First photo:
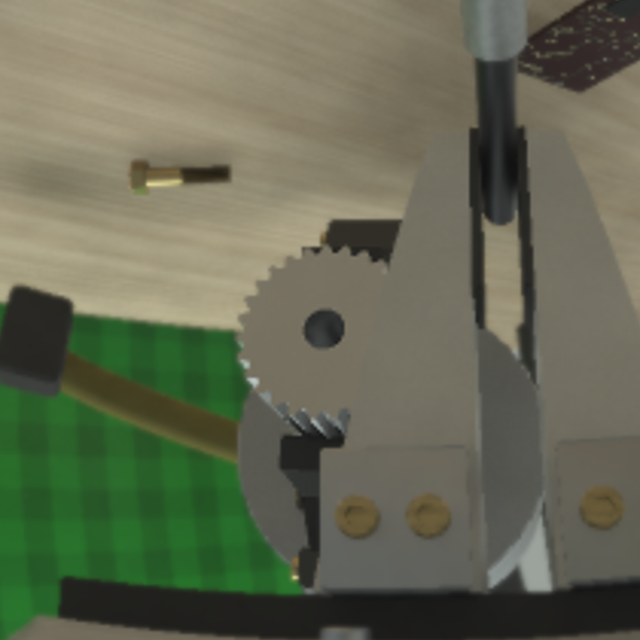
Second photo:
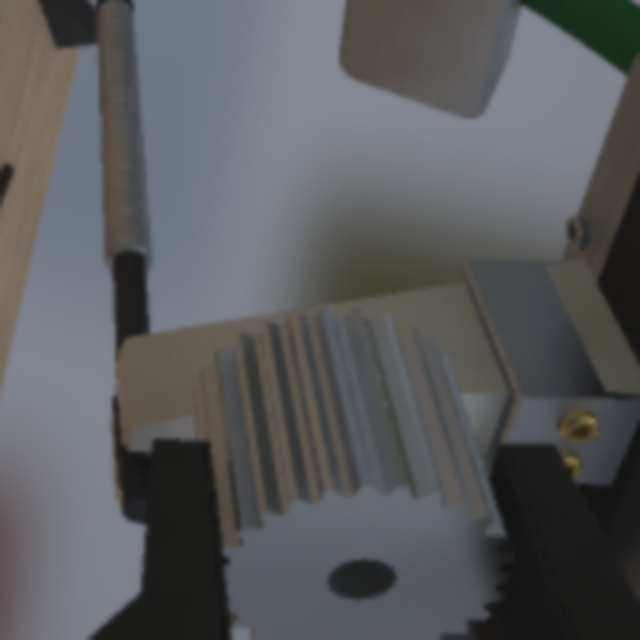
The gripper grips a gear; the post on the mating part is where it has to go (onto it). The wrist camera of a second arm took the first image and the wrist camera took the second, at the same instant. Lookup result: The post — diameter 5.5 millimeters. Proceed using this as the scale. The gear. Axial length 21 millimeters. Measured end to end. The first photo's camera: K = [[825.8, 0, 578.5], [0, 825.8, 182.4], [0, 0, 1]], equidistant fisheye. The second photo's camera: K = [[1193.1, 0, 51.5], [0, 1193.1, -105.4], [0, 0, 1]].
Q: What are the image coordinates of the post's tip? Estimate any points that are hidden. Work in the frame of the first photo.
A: (500, 210)
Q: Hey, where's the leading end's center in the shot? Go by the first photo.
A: (324, 329)
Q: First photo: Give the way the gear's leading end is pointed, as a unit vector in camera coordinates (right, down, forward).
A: [0.06, -0.52, -0.85]
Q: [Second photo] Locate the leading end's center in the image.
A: (322, 397)
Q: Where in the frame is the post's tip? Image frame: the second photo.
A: (142, 511)
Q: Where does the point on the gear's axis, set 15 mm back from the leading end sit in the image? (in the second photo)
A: (349, 520)
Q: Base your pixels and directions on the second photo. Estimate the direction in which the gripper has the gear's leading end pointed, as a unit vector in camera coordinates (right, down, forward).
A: [0.01, -0.50, 0.87]
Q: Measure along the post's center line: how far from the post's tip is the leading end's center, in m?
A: 0.0041 m
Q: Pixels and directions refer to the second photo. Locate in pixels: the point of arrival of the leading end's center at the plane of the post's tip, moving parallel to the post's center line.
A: (316, 368)
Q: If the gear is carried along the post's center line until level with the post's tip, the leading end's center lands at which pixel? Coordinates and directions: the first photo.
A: (318, 319)
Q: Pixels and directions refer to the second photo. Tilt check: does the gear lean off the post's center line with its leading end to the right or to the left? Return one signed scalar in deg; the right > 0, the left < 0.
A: 0
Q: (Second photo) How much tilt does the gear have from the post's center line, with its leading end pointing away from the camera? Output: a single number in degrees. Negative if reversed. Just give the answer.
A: 0
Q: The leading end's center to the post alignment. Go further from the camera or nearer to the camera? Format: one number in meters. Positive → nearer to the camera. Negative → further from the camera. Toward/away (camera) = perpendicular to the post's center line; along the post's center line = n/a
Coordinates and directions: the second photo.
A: -0.0251
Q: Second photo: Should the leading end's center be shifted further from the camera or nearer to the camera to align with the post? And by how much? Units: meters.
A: Further, 0.0251 m
